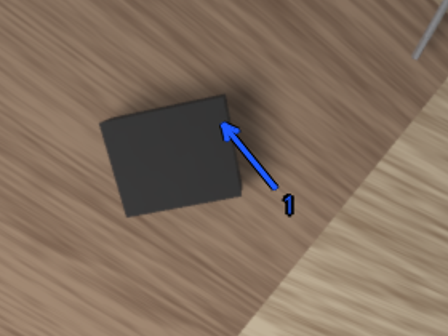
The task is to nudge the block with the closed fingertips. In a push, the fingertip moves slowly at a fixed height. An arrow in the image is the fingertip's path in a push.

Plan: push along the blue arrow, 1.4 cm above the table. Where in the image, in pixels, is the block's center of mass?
[175, 156]

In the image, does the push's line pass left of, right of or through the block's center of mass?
Right of it

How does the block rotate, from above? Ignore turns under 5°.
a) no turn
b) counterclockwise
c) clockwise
b
